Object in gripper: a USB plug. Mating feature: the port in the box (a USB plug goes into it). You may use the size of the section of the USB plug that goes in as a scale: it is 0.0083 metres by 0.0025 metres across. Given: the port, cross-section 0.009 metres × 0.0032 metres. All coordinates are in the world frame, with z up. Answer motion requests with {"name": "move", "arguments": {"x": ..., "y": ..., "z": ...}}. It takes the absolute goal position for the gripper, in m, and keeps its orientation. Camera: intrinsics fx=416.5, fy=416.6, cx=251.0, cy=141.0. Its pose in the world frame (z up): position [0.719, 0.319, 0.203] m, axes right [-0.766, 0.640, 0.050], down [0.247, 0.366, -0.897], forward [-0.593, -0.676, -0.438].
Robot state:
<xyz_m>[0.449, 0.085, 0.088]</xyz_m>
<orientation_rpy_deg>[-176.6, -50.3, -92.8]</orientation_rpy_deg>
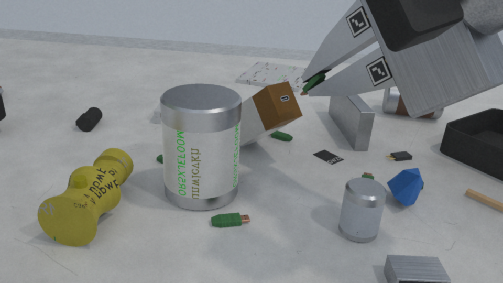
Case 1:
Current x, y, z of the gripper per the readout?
[0.449, 0.085, 0.088]
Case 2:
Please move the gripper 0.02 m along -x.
{"name": "move", "arguments": {"x": 0.429, "y": 0.085, "z": 0.088}}
